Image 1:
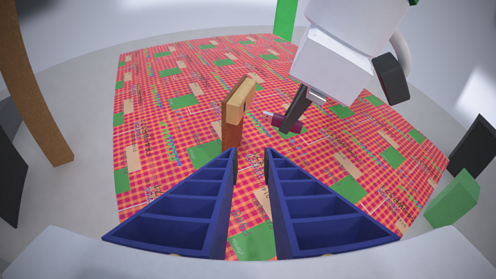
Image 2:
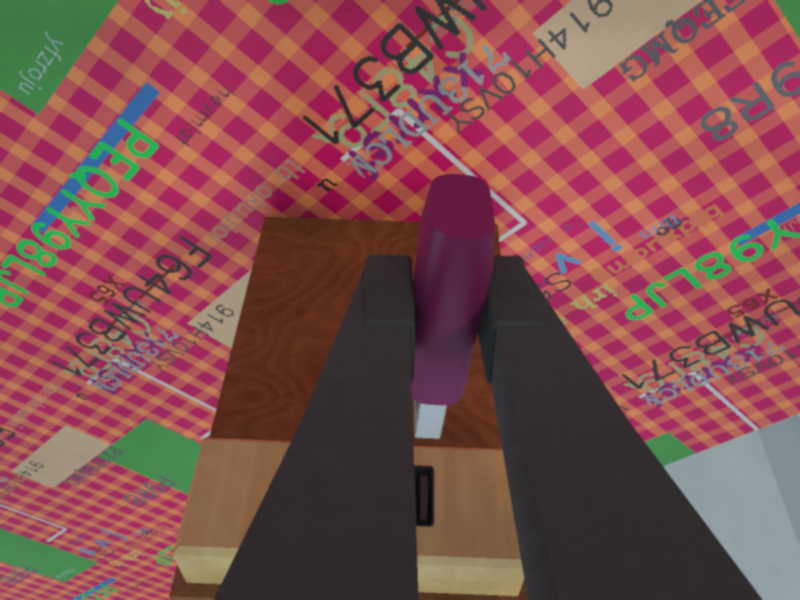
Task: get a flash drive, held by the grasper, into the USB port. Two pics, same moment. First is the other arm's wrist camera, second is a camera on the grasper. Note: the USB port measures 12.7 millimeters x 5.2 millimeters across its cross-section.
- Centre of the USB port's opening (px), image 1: (244, 107)
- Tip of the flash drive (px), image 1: (262, 115)
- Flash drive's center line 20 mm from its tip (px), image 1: (279, 121)
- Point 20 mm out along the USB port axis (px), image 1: (261, 111)
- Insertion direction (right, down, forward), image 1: [-0.95, -0.27, 0.16]
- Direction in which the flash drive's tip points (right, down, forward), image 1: [-0.93, -0.32, 0.19]
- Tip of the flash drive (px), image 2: (426, 410)
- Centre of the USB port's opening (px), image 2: (419, 495)
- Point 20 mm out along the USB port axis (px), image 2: (423, 440)
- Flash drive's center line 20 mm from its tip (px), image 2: (439, 336)
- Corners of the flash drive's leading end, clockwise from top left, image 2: (413, 383), (437, 384), (440, 439), (414, 438)
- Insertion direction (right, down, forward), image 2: [-0.01, 0.68, 0.73]
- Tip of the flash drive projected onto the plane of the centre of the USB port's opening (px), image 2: (421, 474)
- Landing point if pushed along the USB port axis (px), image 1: (244, 110)

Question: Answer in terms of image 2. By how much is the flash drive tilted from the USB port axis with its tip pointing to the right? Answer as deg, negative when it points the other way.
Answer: -3.4

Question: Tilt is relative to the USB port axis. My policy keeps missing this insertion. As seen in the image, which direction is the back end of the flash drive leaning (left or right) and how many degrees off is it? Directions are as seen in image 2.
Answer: Right, 3.4 degrees

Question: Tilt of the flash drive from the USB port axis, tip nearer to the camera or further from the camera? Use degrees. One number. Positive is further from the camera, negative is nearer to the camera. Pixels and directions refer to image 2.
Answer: -1.3

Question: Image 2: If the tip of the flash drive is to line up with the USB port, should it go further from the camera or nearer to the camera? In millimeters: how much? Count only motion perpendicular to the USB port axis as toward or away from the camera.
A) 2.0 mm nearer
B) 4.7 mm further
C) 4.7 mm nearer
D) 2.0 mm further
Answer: C

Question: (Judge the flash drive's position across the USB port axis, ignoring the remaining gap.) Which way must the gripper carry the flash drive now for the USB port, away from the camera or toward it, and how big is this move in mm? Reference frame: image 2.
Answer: Toward the camera, 4.7 mm.

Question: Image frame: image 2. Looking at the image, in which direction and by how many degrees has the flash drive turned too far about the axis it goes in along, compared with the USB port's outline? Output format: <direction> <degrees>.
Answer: counterclockwise 2.2

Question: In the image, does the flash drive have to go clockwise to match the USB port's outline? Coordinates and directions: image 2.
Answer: Yes.

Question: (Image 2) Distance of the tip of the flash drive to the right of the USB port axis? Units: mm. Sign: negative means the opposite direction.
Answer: 0.2

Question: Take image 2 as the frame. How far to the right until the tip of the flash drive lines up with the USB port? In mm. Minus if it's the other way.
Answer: -0.2
